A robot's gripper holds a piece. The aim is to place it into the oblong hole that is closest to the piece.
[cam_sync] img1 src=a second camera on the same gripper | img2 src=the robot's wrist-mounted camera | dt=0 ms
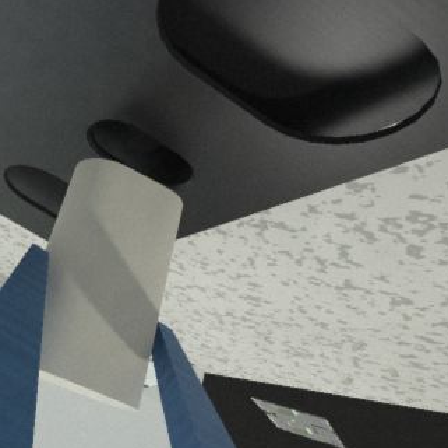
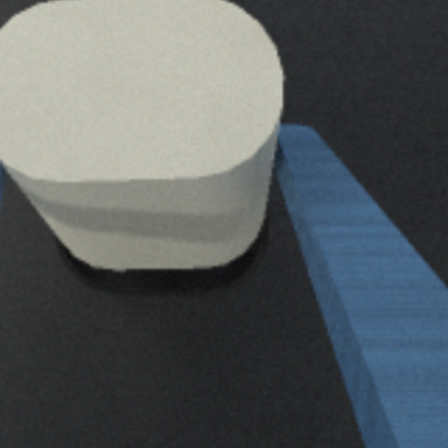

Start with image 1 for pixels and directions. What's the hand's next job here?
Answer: Swing the piece's tail end 4° left, pivoting on its tip. Move the piece 1 mm closer to the camera. Then guide it straight in.
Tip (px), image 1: [128, 188]
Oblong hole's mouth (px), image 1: [139, 157]
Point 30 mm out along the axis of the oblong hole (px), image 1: [105, 245]
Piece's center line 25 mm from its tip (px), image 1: [105, 270]
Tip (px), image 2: [156, 198]
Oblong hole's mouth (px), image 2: [160, 220]
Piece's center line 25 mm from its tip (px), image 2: [144, 154]
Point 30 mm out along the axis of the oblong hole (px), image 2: [164, 173]
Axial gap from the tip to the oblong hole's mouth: 11 mm
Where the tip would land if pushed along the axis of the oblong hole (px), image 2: [155, 213]
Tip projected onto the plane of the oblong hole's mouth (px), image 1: [139, 159]
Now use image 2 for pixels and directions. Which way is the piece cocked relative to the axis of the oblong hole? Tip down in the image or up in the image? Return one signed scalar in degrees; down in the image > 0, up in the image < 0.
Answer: 0
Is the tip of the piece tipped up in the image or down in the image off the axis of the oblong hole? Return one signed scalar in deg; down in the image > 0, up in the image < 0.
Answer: 0
